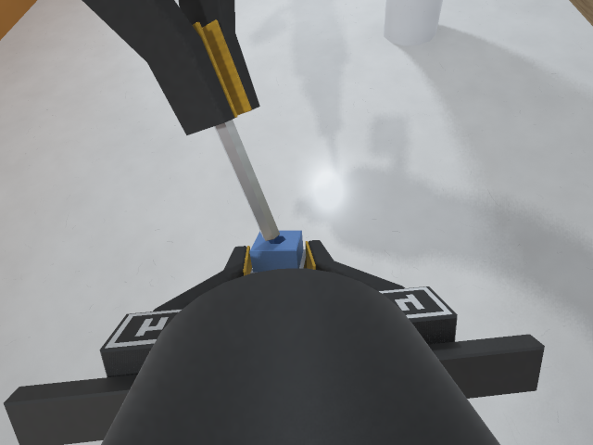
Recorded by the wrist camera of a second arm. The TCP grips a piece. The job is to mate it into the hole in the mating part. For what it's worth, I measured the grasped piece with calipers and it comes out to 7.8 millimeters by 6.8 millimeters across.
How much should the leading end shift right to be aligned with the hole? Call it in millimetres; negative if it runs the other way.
2

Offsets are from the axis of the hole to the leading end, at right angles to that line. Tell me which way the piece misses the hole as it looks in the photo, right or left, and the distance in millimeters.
Left, 2 millimeters

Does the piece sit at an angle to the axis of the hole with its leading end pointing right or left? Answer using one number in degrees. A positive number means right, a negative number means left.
15

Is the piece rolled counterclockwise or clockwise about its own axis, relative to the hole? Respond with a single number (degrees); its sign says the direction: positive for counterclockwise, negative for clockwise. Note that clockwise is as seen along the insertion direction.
-1

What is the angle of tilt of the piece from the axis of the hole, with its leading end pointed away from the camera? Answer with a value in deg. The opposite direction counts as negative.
-4
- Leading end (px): x=271, y=237
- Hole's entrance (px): x=276, y=239
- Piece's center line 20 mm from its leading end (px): x=253, y=194
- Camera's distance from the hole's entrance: 14.8 cm
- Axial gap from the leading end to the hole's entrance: 2 mm
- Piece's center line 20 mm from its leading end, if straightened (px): x=266, y=192
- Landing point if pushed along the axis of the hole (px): x=272, y=241
